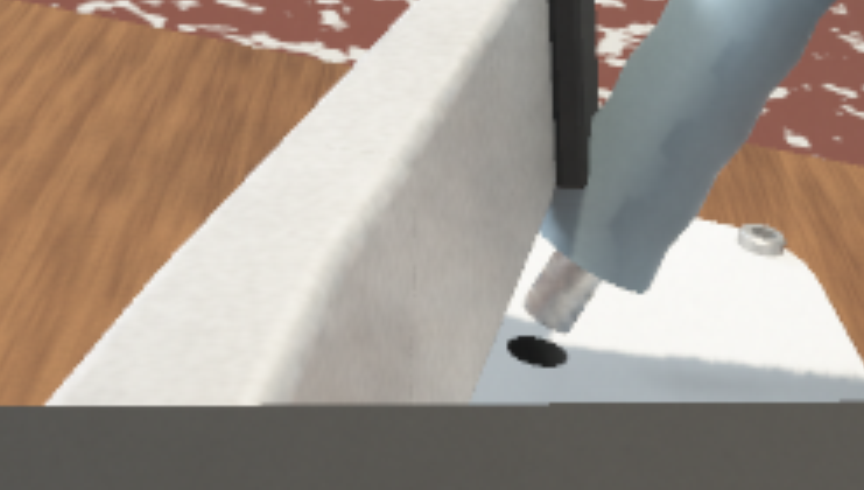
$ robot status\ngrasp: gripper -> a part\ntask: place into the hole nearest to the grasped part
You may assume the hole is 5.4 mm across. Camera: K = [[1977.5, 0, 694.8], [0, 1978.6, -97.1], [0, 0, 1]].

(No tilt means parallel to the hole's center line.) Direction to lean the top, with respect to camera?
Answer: Toward the camera.
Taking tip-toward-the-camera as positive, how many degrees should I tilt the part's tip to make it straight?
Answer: -7 degrees
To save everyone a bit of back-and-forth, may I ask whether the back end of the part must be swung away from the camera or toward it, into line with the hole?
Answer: Toward
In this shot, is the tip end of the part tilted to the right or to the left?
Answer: It's tilted to the left.
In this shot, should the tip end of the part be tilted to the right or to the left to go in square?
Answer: It should be tilted to the right.
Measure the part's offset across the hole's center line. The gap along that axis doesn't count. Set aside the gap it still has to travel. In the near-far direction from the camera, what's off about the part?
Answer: It's too near the camera.
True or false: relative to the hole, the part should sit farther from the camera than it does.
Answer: True
